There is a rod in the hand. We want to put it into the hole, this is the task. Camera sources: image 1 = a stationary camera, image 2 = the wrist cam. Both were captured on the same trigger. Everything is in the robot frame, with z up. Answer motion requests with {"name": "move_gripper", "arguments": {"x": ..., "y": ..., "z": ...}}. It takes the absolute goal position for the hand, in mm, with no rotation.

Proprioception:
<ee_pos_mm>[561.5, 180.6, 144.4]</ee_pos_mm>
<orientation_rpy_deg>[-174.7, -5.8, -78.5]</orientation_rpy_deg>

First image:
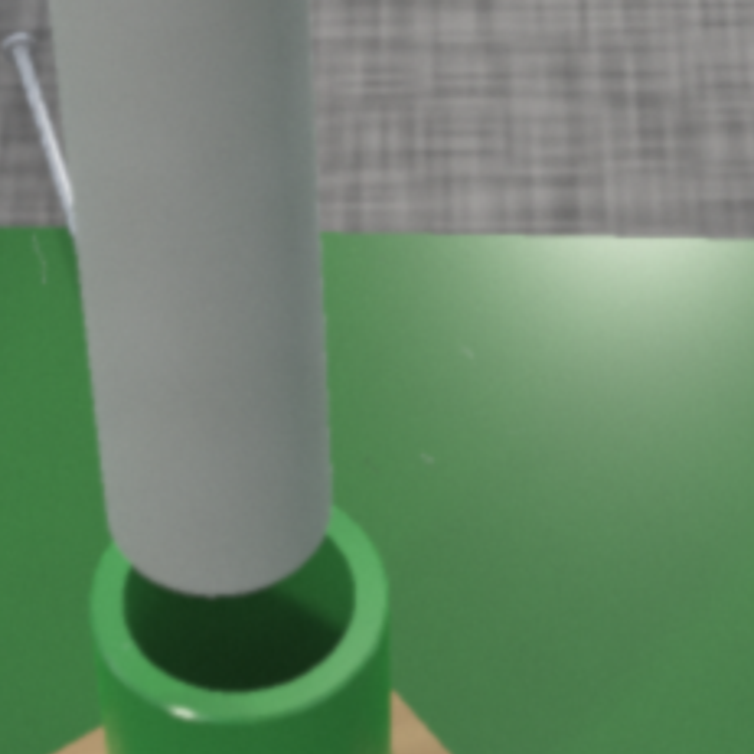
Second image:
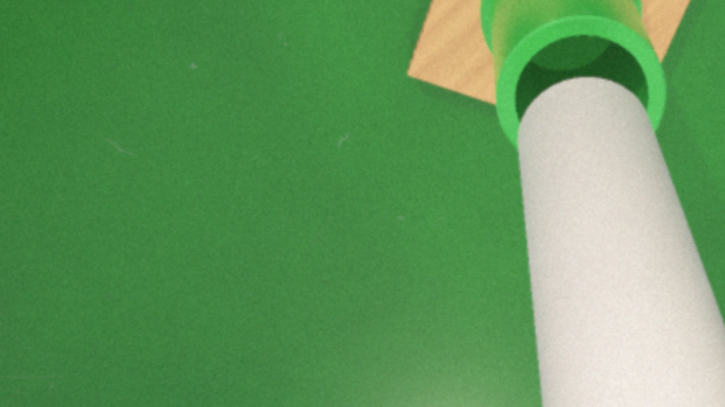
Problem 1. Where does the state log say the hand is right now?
[561.5, 180.6, 144.4]
